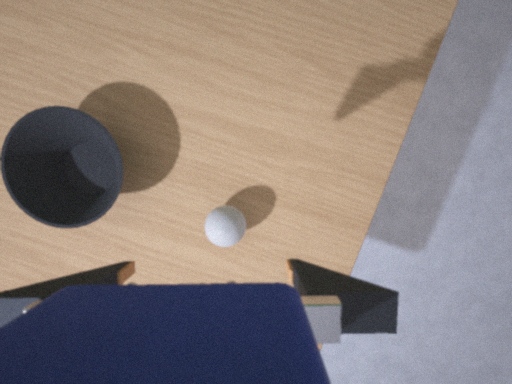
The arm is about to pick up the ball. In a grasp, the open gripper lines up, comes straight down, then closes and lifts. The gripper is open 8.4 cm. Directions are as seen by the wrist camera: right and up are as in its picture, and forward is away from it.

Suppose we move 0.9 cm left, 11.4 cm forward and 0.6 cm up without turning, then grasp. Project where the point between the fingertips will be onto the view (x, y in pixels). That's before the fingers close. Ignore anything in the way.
[222, 225]

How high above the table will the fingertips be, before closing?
2.6 cm

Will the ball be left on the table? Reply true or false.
false
